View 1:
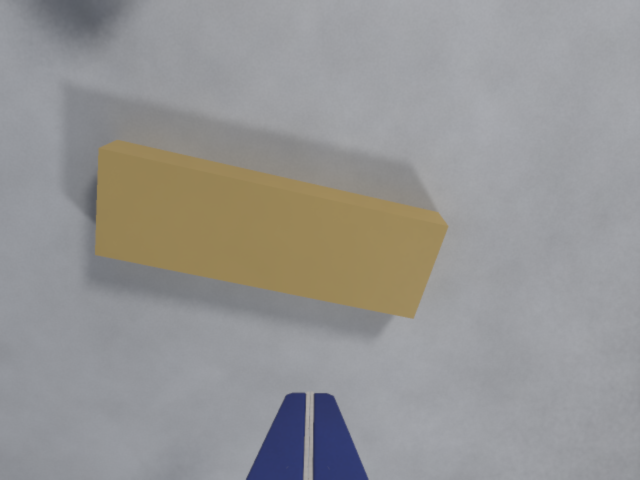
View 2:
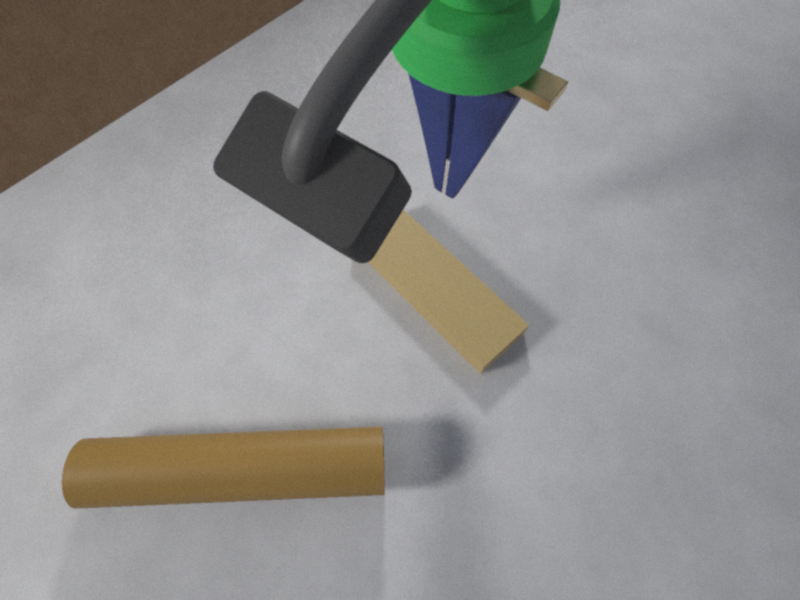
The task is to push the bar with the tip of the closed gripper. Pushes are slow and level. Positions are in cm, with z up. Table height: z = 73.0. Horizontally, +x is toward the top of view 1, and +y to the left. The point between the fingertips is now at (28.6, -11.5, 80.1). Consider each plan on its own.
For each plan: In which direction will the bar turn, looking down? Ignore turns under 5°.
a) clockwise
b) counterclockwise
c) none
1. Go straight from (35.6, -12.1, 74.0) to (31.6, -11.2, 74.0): a
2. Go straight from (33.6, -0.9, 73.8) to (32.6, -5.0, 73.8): c
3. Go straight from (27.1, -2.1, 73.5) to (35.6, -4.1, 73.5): a
